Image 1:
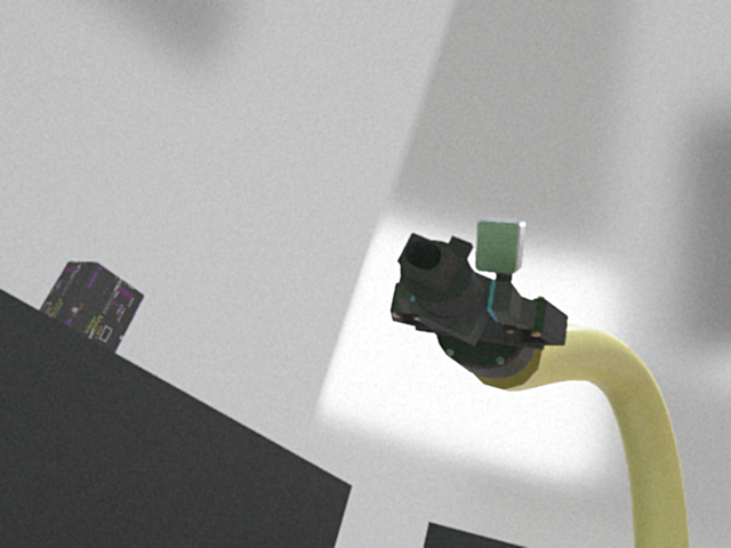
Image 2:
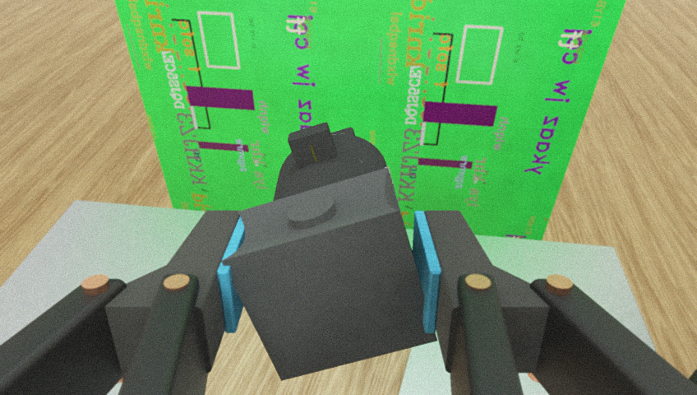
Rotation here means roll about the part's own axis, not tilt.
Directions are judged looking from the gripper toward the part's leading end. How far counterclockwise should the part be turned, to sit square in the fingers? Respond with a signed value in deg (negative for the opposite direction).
-17

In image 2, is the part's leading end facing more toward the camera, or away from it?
Away
